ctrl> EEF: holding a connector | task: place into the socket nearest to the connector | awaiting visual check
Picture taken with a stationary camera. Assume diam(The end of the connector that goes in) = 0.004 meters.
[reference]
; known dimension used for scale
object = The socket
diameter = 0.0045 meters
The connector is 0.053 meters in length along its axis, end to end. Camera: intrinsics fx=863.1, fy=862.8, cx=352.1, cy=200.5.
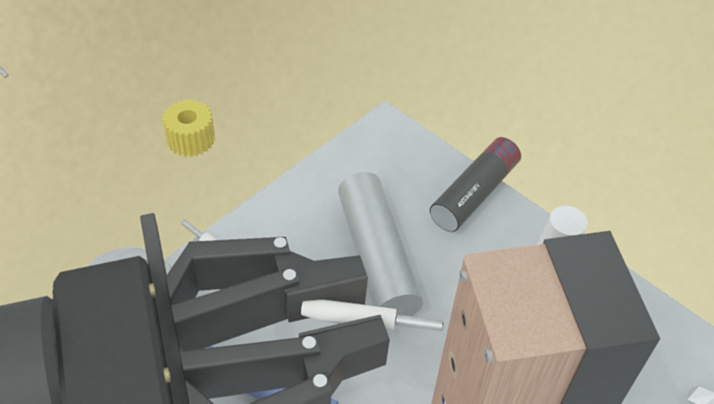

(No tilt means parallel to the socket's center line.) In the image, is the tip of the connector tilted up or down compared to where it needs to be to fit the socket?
down
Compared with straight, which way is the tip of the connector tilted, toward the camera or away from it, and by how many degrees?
Toward the camera, 10°
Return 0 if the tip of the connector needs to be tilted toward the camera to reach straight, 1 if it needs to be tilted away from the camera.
1
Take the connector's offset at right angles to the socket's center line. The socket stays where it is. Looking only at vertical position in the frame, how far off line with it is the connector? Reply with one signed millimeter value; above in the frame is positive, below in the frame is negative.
-1.1 mm
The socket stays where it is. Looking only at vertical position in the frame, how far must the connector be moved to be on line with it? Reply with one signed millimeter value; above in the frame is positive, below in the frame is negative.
+1.1 mm
